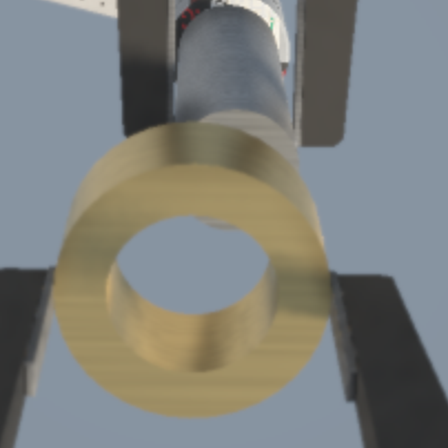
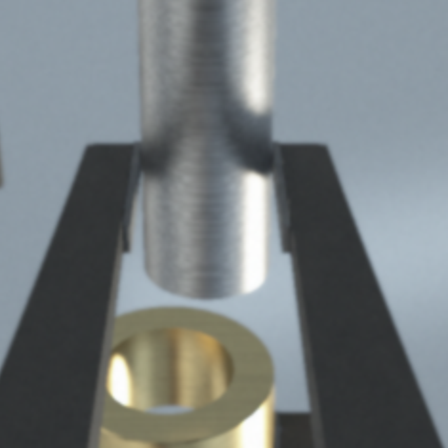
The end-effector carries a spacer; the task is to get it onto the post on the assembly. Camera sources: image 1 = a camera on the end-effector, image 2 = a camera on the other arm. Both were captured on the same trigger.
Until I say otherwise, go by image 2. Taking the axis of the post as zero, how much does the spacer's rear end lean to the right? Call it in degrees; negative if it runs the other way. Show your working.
Leading end at (168, 368)
10 mm back along its center line: (169, 419)
If it were straight, that would be at (169, 419)
The difference has a component of 0.2 px to the right
At about 6.25 px/mm, that's 0.2 / 6.25 = 0.0 mm
Its rear end leans asin(0.0 / 10) = 0° that way
Answer: 0

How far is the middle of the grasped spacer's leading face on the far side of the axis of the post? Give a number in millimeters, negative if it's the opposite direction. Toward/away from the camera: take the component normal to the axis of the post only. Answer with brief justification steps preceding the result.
Image 2: leading end at (168, 368), post at (206, 262)
Image 1: leading end at (193, 242), post at (235, 171)
Let g be the gap along the axis, d the offset away from image 2's camera, and s the offset to the right in image 2
s ≈ -5.9 mm
In image 2 it looks 16.3 mm out along the axis: 0.83 g - 0.56 d - 0.01 s = 16.3
In image 1 it looks 8.9 mm out along the axis: 0.34 g + 0.93 d + 0.1 s = 8.9
Solving: g = 21.2 mm, d = 2.4 mm
Answer: 2.4
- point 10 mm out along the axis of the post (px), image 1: (237, 196)
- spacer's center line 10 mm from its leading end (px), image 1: (192, 274)
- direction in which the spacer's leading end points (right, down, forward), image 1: [0.00, -0.34, 0.94]
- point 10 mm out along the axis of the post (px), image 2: (206, 318)
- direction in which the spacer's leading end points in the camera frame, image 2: [0.00, -0.92, -0.39]
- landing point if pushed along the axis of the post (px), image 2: (166, 253)
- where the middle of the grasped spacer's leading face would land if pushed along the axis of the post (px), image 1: (194, 185)

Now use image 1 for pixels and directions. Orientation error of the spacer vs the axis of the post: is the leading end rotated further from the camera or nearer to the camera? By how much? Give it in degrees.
0 deg
